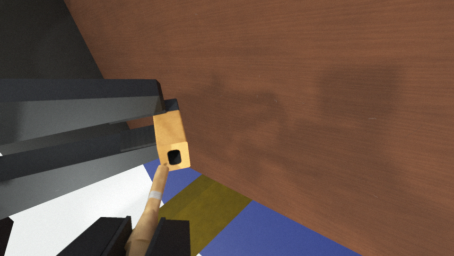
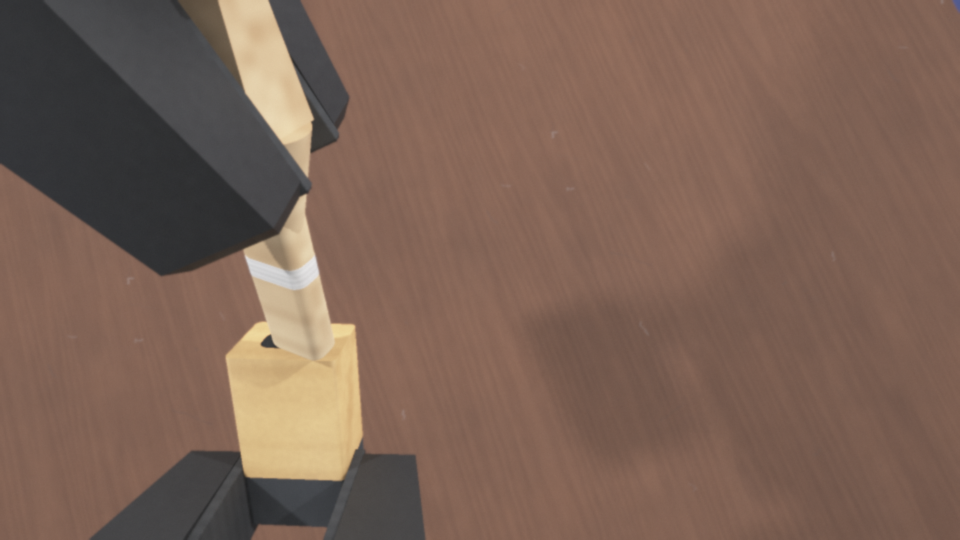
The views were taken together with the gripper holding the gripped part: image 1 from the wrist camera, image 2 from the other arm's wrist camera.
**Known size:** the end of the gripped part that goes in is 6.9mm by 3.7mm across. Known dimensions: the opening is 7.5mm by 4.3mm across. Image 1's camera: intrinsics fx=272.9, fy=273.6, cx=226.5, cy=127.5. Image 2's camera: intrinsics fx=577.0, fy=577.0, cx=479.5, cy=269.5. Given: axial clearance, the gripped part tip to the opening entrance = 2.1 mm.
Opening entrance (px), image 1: [174, 157]
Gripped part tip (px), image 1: [162, 171]
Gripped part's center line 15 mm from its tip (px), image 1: [150, 211]
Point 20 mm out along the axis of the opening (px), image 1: [184, 209]
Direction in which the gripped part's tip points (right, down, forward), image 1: [0.04, -0.67, 0.74]
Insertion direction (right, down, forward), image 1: [-0.27, -0.66, 0.70]
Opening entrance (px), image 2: [293, 340]
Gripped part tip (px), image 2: [304, 343]
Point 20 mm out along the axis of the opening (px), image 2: [275, 176]
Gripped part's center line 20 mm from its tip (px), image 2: [260, 187]
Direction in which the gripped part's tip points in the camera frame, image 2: [0.01, 0.79, 0.61]
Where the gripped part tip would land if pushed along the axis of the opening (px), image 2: [306, 360]
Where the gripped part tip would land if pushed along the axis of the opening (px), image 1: [161, 166]
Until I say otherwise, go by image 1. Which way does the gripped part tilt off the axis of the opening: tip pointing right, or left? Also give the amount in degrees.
18.0 degrees right
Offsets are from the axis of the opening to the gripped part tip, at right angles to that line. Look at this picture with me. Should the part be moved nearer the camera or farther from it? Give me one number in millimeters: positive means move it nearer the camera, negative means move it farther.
+3.3 mm
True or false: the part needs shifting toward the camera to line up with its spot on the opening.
True
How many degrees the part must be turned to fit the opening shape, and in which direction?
23.6° counterclockwise
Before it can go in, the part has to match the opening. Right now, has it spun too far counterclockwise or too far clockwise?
clockwise
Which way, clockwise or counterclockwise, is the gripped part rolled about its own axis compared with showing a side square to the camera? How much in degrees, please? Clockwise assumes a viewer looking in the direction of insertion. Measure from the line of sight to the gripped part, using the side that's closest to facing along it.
5.7 degrees clockwise
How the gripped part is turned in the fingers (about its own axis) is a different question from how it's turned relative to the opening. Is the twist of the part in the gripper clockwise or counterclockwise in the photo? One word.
clockwise
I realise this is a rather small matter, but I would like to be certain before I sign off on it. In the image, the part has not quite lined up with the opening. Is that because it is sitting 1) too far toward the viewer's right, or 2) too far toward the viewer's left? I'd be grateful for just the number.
2
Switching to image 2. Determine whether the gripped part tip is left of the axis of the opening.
No
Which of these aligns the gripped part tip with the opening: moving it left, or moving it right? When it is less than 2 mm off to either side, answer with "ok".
ok
